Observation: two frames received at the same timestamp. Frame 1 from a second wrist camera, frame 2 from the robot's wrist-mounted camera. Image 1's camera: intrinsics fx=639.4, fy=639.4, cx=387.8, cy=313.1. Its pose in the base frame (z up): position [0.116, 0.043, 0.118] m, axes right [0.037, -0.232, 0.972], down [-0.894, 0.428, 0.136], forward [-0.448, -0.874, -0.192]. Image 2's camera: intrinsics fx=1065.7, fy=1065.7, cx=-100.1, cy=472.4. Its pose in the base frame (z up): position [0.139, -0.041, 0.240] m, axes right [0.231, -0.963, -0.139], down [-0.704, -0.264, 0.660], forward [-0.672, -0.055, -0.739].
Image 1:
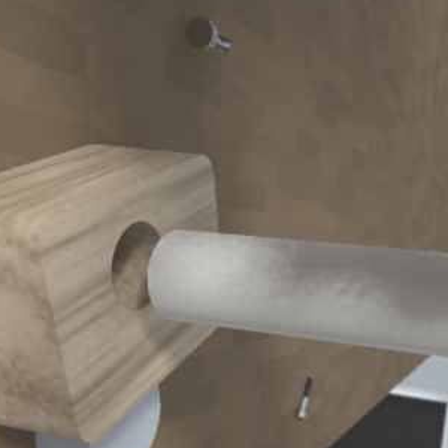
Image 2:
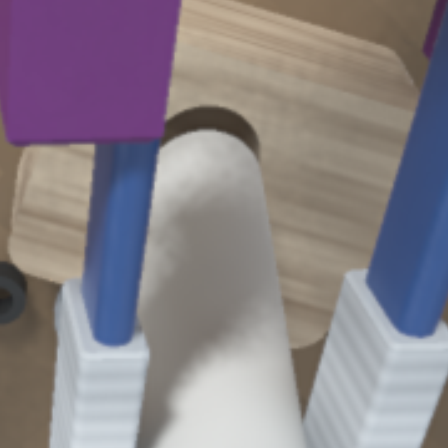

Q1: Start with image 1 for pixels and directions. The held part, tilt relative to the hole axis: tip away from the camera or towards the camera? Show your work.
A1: If it were straight, the held part would be seen about 60° from end-on
It's seen about 54° from end-on
Its back end leans 60 - 54 = 6° towards the camera, so its tip points away from the camera
Answer: away

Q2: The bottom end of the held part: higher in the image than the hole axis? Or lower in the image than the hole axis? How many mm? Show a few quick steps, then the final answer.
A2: Tip at [177, 275], hole at [139, 266]
Gap along the axis ≈ 11.5 mm
Pushed straight in, it lands at [138, 269]
Its miss has a component of 3.7 px down in the image
Scale that way ≈ 3.68 px/mm
Offset = 3.7 / 3.68 = 1.0 mm
Answer: lower, 1.0 mm

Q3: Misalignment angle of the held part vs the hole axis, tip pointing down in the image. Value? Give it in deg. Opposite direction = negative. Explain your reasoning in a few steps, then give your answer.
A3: Tip at [177, 275]
50 mm back along its center line: [351, 294]
If it were straight, that would be at [356, 299]
The difference has a component of 4.5 px up in the image
At about 4.02 px/mm, that's 4.5 / 4.02 = 1.1 mm
Its back end leans asin(1.1 / 50) = 1° that way, so its tip points down in the image
Answer: 1
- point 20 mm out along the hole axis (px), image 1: [207, 275]
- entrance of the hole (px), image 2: [201, 160]
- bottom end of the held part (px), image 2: [200, 188]
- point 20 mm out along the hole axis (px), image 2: [208, 204]
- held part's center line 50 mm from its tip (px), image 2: [205, 298]
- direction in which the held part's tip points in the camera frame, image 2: [0.20, -0.59, 0.78]
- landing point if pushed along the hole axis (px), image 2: [197, 163]

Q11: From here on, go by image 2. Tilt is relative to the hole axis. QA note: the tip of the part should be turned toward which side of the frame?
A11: Left

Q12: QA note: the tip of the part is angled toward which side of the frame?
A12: Right
